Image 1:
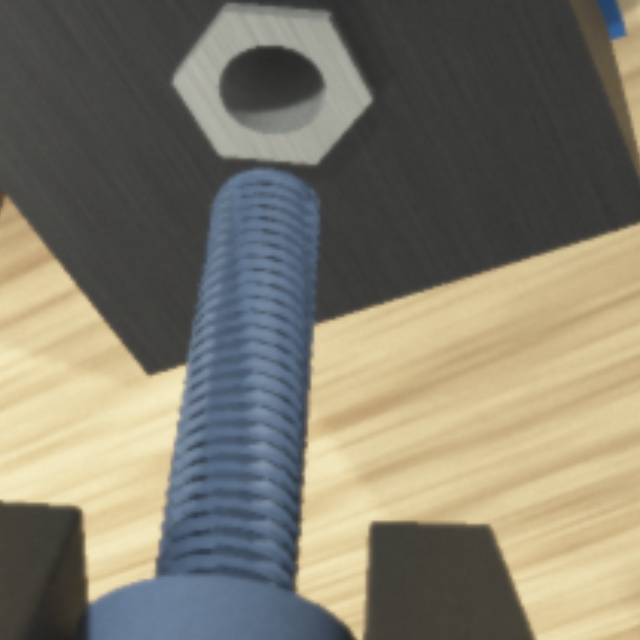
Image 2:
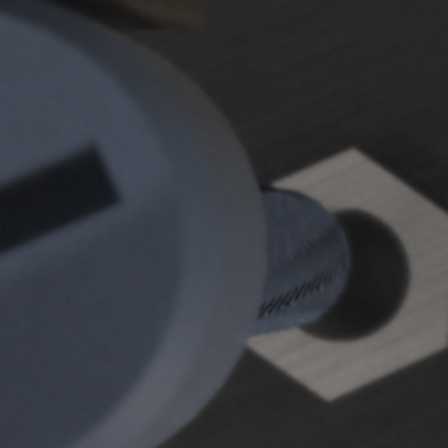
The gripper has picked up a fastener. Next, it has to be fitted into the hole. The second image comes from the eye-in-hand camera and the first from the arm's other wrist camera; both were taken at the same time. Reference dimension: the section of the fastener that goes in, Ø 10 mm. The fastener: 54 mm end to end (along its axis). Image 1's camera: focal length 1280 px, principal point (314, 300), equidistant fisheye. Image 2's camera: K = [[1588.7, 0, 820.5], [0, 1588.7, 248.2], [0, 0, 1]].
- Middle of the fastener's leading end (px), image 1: (267, 209)
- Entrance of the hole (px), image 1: (272, 90)
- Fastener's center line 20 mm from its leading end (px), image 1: (248, 370)
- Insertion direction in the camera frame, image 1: [0.05, -0.68, 0.73]
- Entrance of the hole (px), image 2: (340, 274)
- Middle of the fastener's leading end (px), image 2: (278, 259)
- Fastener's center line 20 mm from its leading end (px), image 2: (199, 256)
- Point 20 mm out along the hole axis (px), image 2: (286, 276)
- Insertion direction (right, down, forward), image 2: [-0.11, 0.01, 0.99]
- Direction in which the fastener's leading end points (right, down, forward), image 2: [-0.12, 0.02, 0.99]
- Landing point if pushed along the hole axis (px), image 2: (334, 260)
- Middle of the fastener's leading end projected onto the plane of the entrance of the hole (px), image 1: (283, 86)
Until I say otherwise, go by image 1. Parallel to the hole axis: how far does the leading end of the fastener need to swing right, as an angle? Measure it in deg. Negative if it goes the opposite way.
0
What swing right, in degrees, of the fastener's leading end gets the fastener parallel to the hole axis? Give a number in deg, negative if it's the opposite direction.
0
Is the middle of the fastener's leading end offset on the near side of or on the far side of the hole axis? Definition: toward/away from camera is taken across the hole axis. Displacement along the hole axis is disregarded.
Near side
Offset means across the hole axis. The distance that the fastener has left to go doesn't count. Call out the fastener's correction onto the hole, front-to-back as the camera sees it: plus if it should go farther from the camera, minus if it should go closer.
+0.7 mm
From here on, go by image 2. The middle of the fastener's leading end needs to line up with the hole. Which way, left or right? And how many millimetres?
0.5 mm right
